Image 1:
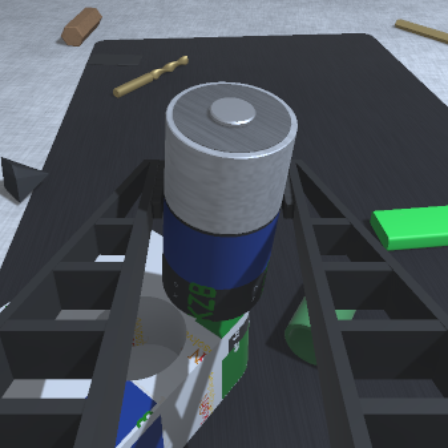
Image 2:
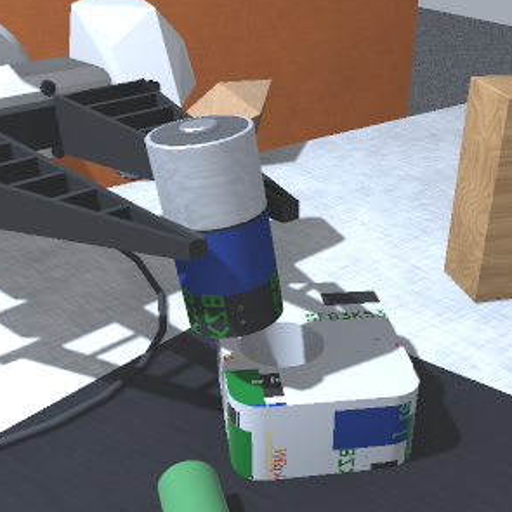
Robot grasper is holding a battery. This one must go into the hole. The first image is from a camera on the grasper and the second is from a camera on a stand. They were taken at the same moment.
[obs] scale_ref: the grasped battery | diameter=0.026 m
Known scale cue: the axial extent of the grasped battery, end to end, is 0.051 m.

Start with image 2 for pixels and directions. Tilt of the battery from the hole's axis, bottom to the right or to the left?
right

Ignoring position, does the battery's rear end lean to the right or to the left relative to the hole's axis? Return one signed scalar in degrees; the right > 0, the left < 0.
-8

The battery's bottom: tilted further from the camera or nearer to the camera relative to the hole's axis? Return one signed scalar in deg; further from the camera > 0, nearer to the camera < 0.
-1

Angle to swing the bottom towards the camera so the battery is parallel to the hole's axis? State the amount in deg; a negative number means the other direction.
-1

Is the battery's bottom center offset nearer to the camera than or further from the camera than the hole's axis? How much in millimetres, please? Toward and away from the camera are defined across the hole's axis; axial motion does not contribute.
nearer, 16.2 mm

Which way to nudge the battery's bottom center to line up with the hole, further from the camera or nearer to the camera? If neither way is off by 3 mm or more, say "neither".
further
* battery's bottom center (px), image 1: (213, 276)
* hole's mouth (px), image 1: (137, 334)
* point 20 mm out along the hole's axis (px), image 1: (130, 280)
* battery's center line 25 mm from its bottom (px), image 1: (221, 205)
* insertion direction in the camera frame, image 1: [0.00, 0.88, 0.48]
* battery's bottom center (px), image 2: (236, 315)
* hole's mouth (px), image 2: (282, 343)
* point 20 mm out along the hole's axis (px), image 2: (282, 284)
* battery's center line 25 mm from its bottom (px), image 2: (219, 229)
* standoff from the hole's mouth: 19.1 mm
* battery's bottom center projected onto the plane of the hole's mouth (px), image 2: (238, 372)
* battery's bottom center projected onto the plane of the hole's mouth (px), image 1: (214, 327)

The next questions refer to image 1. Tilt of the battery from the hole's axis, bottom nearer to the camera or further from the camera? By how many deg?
further, 8 degrees

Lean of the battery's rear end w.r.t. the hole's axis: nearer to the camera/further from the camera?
nearer
